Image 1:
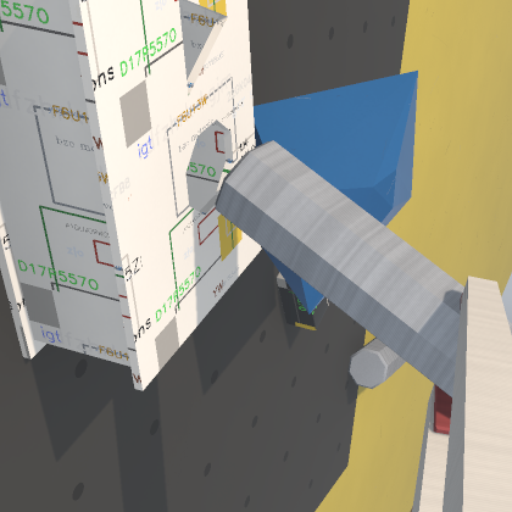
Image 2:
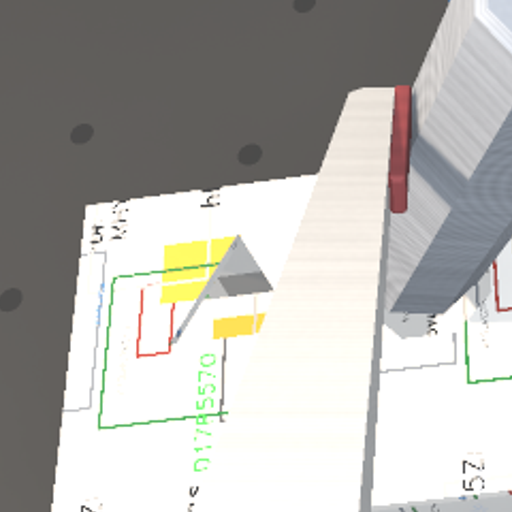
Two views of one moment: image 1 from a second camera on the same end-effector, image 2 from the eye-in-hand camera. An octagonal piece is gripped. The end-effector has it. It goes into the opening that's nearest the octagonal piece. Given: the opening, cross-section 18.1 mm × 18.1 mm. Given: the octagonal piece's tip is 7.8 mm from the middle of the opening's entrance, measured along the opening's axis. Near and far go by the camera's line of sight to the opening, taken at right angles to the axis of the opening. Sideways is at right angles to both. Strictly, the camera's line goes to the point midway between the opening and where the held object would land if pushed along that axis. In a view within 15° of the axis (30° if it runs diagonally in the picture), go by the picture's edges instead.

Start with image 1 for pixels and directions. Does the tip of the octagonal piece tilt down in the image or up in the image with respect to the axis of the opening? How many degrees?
Up, 24 deg
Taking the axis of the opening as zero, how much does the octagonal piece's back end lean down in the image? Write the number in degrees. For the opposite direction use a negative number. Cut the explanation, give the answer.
24
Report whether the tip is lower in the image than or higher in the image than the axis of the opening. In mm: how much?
0 mm
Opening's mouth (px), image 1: (210, 167)
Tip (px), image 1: (245, 176)
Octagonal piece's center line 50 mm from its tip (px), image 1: (442, 330)
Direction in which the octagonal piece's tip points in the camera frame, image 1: [-0.79, -0.60, 0.16]
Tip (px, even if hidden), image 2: (416, 251)
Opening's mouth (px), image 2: (426, 276)
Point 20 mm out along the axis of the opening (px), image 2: (397, 207)
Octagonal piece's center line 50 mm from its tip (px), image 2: (488, 128)
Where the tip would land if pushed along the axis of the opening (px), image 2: (427, 277)
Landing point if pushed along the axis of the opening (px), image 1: (210, 168)
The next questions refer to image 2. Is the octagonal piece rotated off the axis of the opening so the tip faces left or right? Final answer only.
Left
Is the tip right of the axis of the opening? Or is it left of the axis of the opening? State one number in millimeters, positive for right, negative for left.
0
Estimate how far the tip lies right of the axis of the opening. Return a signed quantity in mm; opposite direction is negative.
0
